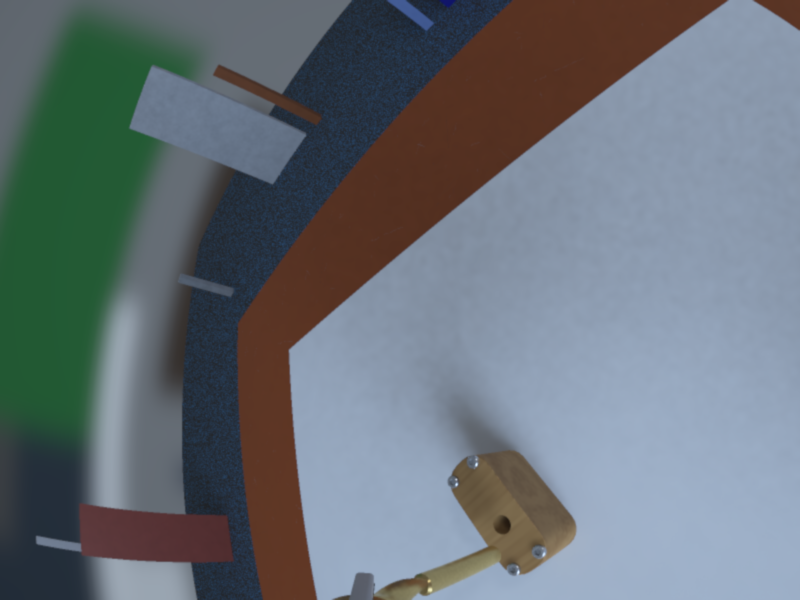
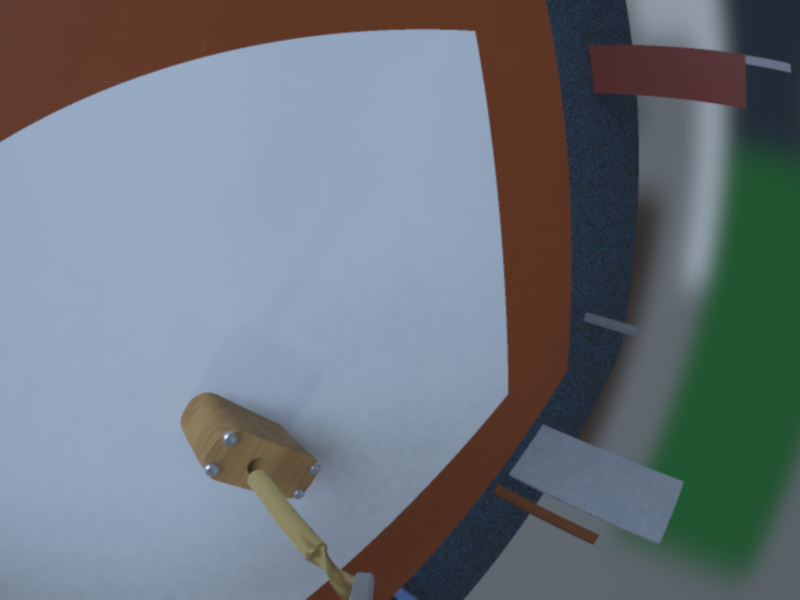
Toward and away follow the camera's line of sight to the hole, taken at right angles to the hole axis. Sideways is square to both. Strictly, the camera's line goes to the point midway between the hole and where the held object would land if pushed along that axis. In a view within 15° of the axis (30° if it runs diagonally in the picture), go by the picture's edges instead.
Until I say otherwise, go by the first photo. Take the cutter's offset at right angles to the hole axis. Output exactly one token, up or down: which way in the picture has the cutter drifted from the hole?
down
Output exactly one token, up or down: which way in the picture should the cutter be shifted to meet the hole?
up
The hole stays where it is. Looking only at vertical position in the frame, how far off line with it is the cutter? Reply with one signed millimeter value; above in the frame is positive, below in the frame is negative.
-11.1 mm
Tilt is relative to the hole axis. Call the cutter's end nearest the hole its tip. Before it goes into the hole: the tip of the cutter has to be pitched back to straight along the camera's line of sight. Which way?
Toward the lens
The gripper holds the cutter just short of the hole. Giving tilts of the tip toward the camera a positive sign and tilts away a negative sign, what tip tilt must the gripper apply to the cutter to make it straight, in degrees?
+1.9°
